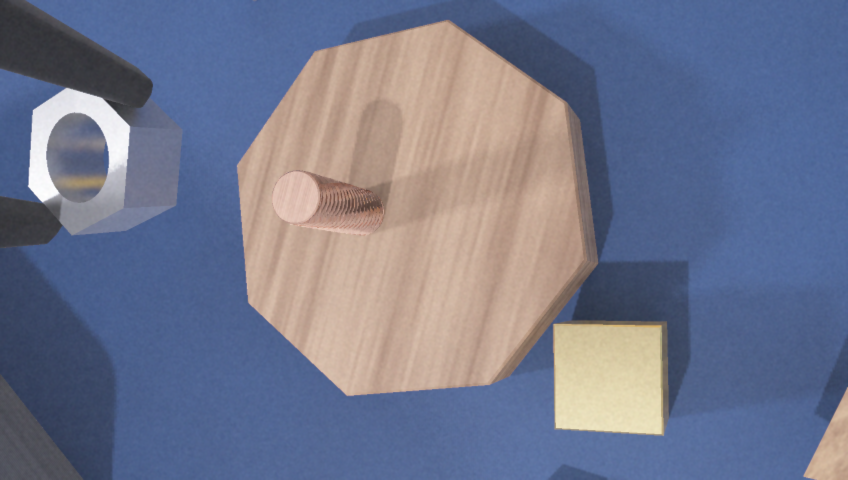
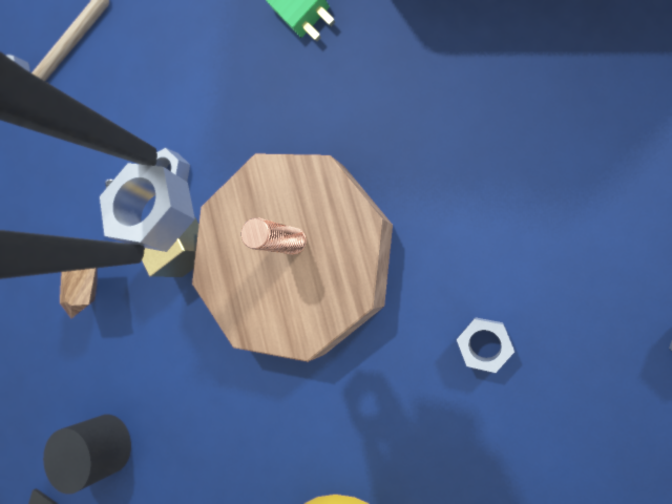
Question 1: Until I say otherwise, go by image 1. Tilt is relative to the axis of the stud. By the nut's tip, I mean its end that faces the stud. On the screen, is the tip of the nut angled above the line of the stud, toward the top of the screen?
Yes
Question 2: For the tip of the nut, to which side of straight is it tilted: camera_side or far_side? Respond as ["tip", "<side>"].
["tip", "camera_side"]
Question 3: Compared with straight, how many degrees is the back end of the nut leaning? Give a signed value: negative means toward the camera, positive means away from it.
+5°
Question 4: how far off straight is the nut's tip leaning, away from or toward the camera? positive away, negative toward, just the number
-5°
